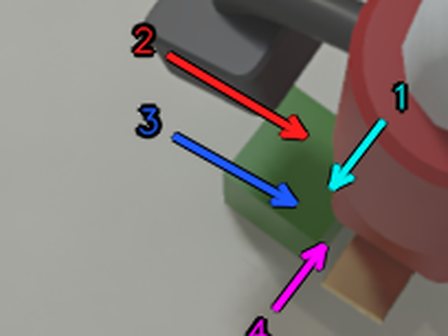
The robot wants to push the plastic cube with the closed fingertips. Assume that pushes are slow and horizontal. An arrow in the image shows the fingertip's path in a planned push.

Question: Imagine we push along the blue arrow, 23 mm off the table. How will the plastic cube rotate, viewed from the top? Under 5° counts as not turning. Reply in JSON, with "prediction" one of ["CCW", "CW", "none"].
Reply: {"prediction": "CCW"}
